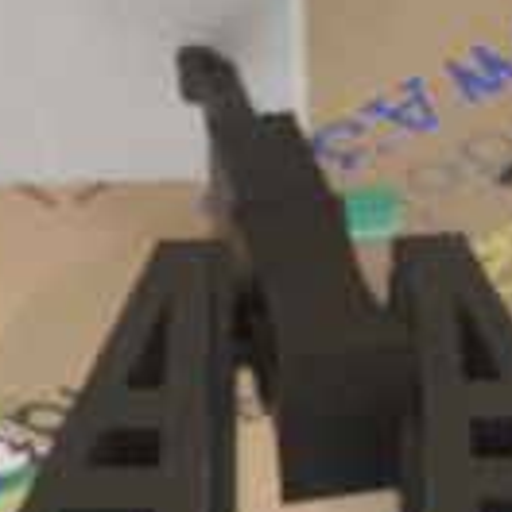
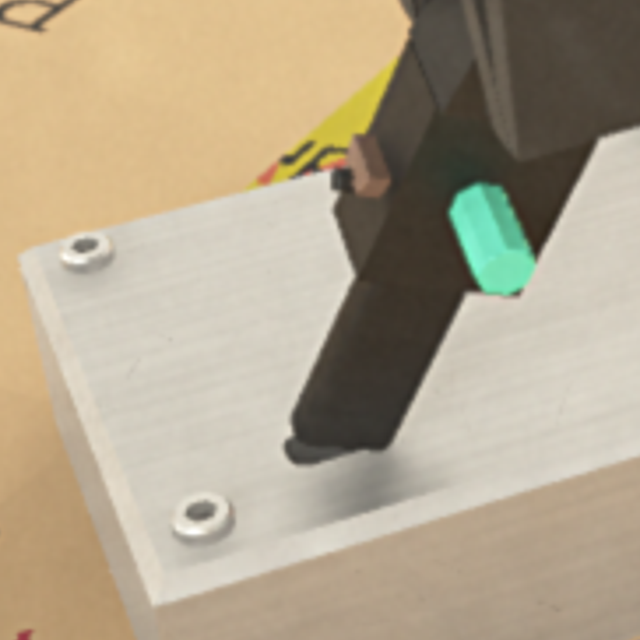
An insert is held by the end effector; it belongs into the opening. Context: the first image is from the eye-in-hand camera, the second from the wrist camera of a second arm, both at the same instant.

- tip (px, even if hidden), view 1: x=219, y=95
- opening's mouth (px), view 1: x=198, y=76
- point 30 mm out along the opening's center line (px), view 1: x=190, y=323
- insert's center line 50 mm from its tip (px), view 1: x=328, y=377
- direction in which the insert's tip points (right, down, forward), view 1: [-0.21, -0.50, 0.84]
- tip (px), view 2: x=340, y=433
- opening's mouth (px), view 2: x=340, y=438
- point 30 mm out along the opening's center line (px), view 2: x=294, y=112
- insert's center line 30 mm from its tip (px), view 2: x=482, y=135
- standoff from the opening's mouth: 2.2 mm
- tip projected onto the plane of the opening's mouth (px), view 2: x=343, y=455
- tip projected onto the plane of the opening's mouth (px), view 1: x=219, y=78
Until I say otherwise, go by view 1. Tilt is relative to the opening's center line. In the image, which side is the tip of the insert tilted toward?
Left
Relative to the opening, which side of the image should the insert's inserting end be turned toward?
Right
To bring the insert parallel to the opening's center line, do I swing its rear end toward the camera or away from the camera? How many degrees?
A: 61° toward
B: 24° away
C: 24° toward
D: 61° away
B
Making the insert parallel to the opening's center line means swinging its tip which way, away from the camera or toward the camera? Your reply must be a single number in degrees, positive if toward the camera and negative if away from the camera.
24
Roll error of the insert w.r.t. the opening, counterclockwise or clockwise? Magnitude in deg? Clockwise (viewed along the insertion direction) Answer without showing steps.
clockwise, 3°
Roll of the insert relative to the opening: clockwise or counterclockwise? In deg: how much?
clockwise, 3°
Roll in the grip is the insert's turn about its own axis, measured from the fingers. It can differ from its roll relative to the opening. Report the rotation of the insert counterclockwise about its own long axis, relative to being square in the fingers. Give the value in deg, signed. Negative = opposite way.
-1
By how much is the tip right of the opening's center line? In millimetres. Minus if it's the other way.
2.1
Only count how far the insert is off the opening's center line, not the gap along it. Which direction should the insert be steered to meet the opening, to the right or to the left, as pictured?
It should be steered to the left.
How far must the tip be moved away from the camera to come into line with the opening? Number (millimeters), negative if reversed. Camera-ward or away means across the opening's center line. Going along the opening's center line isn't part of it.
-0.3
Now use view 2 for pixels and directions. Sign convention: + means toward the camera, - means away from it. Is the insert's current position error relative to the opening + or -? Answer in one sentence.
The error is +.
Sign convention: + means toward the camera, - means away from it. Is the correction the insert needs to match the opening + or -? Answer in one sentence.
The correction is -.
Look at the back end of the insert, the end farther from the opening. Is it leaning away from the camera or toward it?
Toward it
